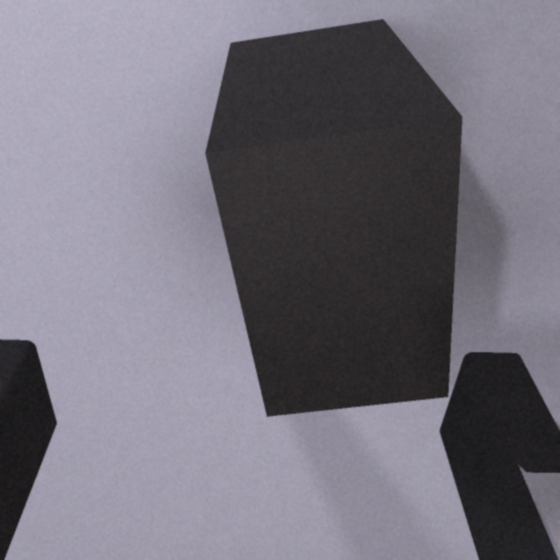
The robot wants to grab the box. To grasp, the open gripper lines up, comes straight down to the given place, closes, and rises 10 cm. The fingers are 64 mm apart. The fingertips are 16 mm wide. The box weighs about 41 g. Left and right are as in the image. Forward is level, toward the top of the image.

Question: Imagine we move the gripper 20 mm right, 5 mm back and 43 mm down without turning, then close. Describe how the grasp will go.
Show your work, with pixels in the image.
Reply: Open fingertips: [202, 257] and [481, 266]
Their height above the table: 46 mm
Way in: clear.
The fingers overlap it by 25 mm from their tips.
Width at the pads: 42 mm
Once gripped, the pads press on it about 10° from head-on.
Weight: about 41 g
Center of mass: [329, 203], 9 mm horizontally from the middle of where it's gripped
The pads can hold that.
Answer: It's held firmly, and lifts cleanly.
